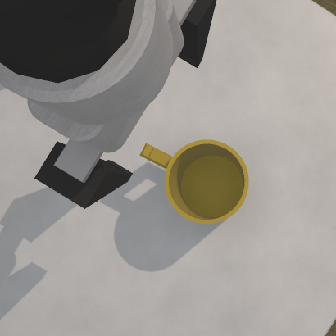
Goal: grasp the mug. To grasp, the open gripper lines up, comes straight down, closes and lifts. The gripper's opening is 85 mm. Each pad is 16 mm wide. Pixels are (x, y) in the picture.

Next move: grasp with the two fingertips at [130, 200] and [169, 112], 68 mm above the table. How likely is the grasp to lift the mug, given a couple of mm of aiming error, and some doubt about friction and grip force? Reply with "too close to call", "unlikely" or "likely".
likely
